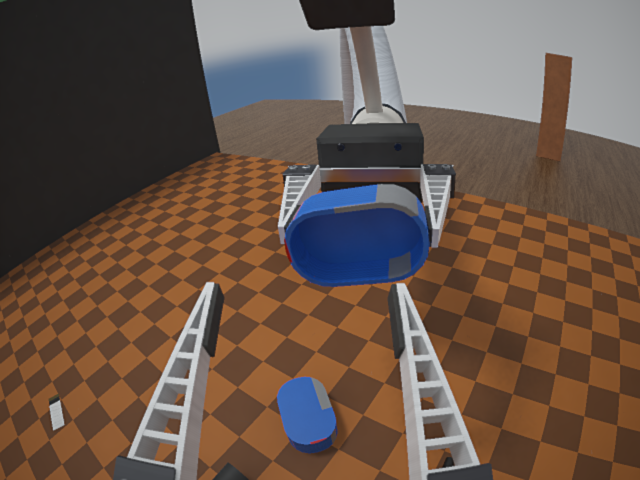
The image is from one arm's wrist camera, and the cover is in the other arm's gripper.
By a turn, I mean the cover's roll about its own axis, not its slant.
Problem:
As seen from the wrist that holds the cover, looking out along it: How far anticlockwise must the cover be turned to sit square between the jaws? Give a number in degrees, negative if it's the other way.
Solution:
8.2
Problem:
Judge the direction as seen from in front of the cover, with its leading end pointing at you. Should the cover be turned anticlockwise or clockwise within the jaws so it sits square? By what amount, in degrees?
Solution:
Clockwise, 8.2°
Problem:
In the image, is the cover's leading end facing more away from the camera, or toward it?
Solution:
Toward
